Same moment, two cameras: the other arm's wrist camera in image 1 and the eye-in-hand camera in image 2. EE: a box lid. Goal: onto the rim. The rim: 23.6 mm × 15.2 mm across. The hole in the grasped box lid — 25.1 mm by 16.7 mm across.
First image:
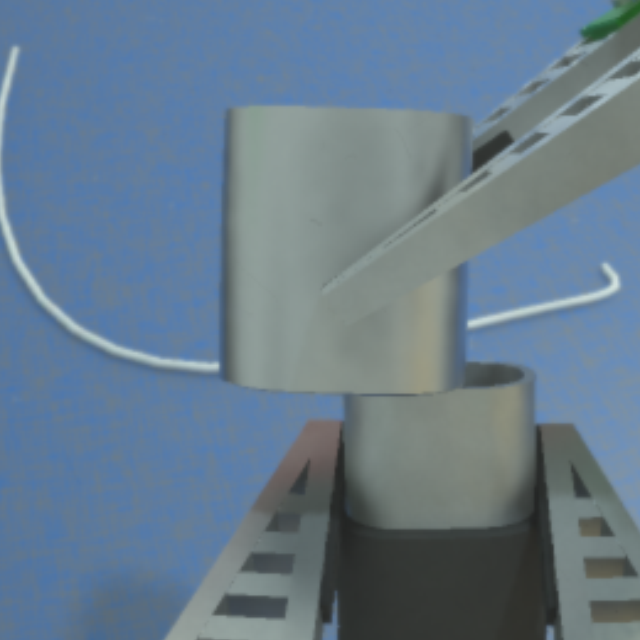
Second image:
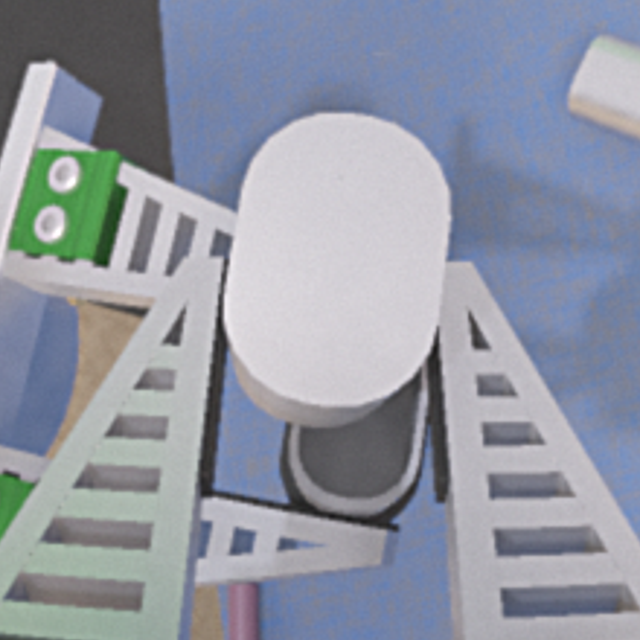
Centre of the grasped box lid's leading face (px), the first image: (341, 379)
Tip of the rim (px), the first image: (439, 374)
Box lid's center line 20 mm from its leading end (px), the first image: (345, 206)
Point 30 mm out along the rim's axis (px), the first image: (437, 127)
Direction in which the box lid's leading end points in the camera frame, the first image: [-0.03, 1.00, 0.00]
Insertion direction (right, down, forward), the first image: [0.01, 1.00, 0.06]
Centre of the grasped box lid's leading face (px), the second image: (322, 308)
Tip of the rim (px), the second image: (360, 411)
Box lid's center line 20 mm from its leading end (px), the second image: (332, 276)
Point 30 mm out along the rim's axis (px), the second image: (370, 371)
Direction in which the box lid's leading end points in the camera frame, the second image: [-0.07, 0.40, 0.91]
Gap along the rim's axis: 1.0 mm
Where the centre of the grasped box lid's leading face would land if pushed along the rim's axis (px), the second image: (322, 310)
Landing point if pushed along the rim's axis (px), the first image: (342, 387)
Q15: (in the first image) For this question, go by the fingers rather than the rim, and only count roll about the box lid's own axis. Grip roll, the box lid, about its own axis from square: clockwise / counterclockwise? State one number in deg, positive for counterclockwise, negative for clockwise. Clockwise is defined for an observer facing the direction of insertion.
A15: -7
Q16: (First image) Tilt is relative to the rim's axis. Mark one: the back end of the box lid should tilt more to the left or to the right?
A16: left
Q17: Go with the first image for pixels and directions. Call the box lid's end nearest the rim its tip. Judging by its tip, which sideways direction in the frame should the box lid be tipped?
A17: Right
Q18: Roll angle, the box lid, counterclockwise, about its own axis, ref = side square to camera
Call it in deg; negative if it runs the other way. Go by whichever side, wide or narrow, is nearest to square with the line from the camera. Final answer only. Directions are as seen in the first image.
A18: -2
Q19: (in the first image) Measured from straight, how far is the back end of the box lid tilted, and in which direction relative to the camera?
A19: 3°, away from the camera
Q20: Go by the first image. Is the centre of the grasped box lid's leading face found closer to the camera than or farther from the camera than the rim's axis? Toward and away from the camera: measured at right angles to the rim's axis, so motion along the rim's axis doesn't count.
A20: Closer
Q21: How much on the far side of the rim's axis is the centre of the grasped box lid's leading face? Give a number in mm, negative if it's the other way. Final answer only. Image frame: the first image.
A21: -6.1
